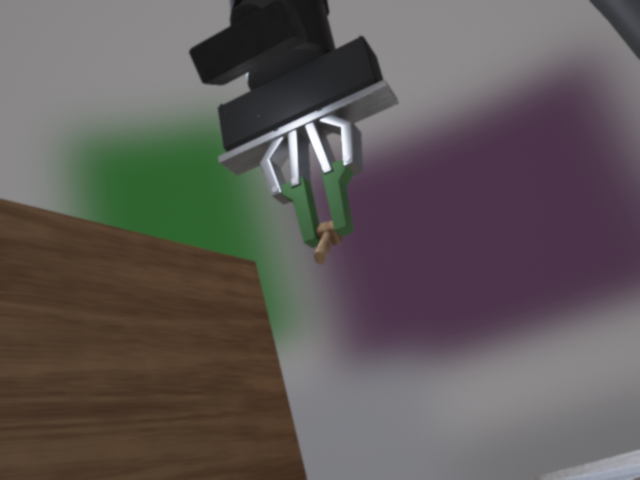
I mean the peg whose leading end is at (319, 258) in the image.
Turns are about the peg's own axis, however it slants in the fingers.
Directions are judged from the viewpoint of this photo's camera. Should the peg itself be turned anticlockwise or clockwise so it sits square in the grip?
Anticlockwise
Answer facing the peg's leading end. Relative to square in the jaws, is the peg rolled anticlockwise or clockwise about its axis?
Clockwise
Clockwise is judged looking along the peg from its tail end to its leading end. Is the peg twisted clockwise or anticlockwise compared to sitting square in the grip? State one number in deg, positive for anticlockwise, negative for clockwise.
9
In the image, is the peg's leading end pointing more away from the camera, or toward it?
Toward
